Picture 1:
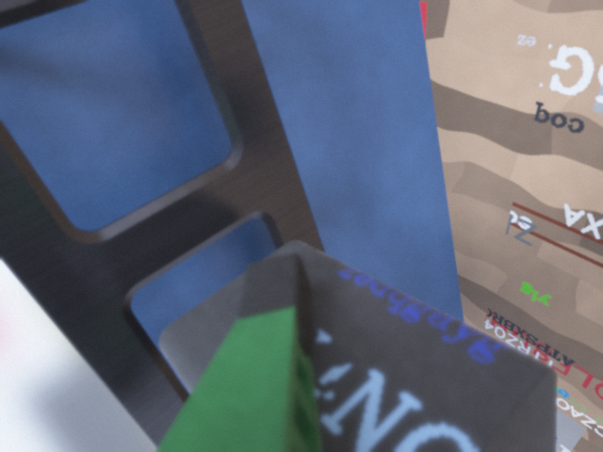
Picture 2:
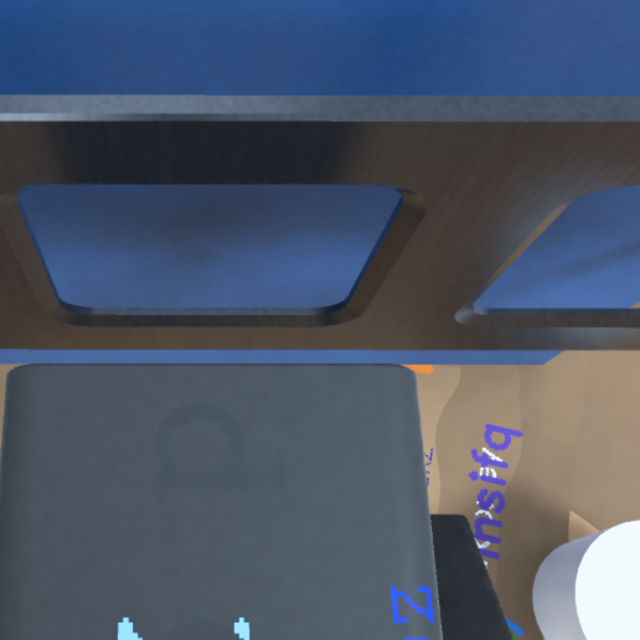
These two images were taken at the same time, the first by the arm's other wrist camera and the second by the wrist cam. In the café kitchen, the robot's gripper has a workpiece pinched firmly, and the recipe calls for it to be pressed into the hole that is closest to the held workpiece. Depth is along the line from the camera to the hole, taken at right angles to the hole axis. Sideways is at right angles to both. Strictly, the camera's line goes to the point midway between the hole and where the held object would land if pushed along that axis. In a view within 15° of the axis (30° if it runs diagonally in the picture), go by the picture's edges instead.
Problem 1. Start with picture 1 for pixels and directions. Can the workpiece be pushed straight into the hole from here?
Yes. It's lined up and straight, so push it straight in.
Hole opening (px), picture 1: (229, 311)
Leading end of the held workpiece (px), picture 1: (261, 341)
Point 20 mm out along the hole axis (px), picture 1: (273, 351)
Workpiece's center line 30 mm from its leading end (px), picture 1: (355, 426)
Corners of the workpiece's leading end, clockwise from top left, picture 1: (151, 335), (299, 233), (340, 344), (225, 444)
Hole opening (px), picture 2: (206, 270)
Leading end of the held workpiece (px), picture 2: (206, 408)
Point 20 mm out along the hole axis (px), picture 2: (207, 454)
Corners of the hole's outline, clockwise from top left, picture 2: (7, 194), (414, 195), (342, 322), (62, 321)
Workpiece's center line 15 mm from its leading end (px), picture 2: (208, 561)
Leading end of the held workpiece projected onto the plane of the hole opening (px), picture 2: (205, 270)
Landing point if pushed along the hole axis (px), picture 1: (229, 311)
